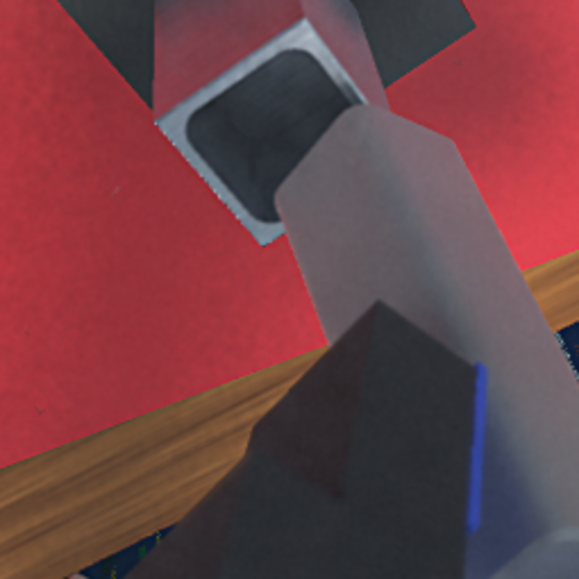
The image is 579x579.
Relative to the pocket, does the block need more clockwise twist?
Yes.
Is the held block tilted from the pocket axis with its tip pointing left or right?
Left
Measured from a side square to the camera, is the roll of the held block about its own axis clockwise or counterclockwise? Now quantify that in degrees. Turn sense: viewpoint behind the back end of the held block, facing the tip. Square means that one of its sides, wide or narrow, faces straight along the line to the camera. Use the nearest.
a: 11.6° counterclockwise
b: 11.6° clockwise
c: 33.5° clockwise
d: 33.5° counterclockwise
d
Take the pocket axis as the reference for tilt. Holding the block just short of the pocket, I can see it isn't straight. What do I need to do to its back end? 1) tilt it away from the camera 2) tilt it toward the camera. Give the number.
2
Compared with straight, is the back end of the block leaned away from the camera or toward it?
Away from the camera
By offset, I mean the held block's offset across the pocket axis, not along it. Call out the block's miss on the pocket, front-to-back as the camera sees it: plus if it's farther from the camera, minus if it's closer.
+5 mm
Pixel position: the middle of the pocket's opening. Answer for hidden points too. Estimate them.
(282, 139)
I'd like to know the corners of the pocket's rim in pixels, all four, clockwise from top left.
(172, 125), (301, 36), (388, 152), (265, 233)
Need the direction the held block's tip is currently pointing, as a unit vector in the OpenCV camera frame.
[-0.32, -0.73, 0.60]
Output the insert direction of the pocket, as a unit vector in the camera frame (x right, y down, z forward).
[-0.15, -0.54, 0.83]
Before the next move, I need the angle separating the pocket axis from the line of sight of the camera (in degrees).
25.8°
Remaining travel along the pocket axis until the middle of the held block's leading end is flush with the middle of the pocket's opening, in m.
0.005 m
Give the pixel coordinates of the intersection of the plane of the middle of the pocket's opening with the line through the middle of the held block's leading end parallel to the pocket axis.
(359, 153)
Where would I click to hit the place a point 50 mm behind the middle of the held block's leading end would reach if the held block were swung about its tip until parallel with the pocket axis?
(424, 384)
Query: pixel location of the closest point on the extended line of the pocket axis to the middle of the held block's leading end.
(285, 156)
